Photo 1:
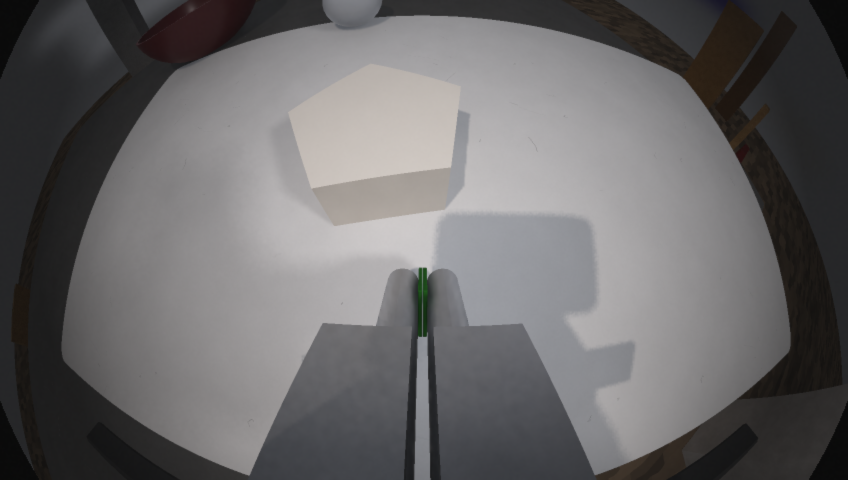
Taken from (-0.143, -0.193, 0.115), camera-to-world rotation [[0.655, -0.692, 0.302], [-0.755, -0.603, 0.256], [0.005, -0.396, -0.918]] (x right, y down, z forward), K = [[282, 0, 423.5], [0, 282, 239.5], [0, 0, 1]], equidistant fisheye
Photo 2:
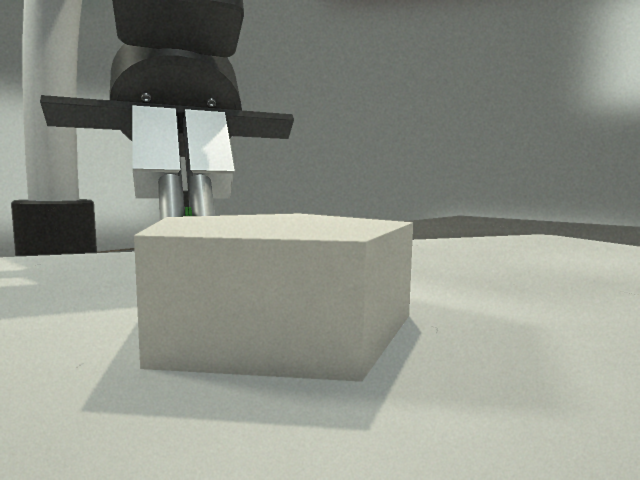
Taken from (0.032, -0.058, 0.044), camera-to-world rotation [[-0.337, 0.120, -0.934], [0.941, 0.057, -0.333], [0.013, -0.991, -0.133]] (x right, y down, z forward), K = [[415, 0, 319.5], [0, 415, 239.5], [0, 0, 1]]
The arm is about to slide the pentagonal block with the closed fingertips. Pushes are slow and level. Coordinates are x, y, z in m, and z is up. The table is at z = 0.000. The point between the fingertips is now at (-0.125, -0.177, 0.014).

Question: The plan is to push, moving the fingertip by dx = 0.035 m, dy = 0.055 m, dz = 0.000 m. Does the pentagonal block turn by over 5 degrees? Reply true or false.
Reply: false

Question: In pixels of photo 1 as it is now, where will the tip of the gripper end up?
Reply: (382, 155)

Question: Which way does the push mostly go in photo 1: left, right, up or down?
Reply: up
